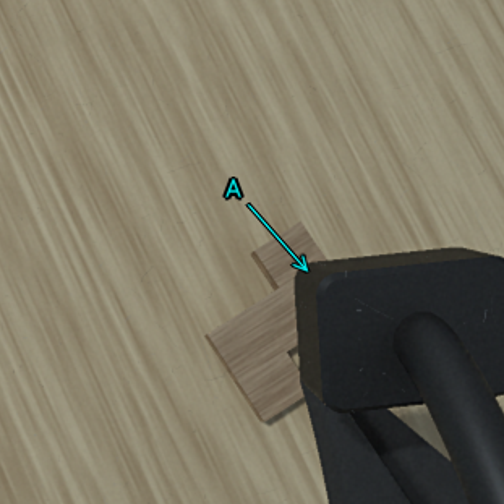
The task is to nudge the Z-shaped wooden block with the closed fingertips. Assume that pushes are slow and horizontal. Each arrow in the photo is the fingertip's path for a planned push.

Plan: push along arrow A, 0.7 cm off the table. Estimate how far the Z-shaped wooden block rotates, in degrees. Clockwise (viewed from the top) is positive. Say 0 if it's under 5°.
26
